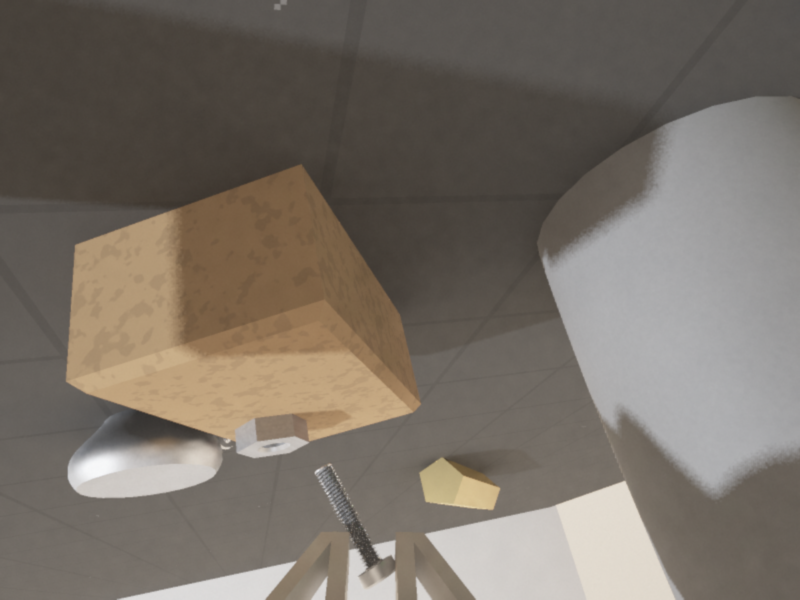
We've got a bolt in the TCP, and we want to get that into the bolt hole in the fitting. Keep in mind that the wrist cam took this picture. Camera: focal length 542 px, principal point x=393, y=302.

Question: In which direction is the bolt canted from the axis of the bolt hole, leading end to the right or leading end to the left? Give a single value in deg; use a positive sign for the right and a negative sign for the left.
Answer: -20
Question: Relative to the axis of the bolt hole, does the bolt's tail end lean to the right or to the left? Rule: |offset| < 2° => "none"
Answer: right
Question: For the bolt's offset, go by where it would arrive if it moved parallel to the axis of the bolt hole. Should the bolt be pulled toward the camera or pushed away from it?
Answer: pushed
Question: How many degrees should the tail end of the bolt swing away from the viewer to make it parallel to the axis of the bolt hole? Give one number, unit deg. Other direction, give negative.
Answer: -3
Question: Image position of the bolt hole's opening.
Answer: x=273, y=447
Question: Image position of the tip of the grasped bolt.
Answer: x=322, y=467
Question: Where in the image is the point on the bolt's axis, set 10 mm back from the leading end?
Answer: x=354, y=528
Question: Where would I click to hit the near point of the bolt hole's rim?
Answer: x=273, y=444
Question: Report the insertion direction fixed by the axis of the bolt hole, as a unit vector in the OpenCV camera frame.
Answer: [-0.20, -0.87, 0.44]
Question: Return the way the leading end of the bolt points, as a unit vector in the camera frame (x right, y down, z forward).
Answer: [-0.51, -0.80, 0.31]
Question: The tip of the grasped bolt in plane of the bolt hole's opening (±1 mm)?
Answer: no
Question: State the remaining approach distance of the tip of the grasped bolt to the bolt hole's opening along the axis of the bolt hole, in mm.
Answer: 7.2 mm
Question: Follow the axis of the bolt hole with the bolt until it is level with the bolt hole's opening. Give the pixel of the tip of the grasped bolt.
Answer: x=316, y=422
